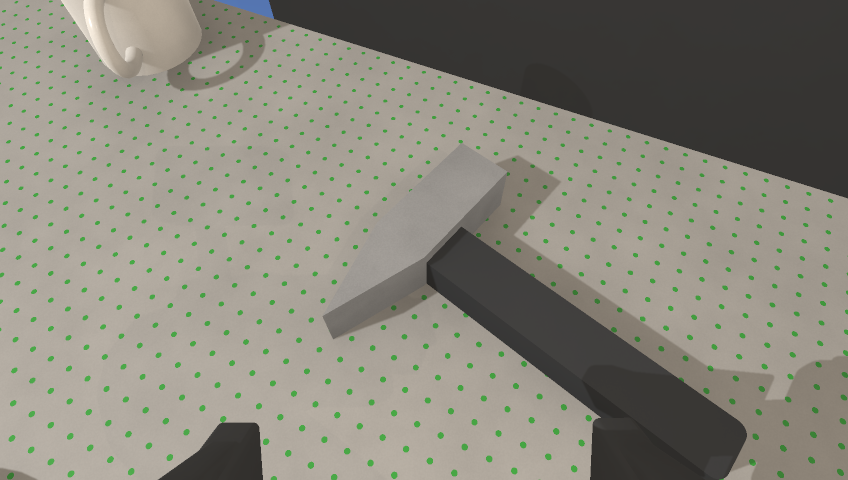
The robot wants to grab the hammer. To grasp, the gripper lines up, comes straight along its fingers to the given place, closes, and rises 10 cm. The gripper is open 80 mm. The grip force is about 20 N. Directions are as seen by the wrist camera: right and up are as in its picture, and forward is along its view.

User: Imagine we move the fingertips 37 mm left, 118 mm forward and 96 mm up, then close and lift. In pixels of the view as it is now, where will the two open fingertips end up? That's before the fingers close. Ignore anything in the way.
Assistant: (261, 150) and (431, 148)

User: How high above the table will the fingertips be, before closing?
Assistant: 64 mm

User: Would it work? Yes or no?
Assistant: No

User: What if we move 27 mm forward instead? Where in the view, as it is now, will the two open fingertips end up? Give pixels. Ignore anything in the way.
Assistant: (291, 420) and (560, 416)
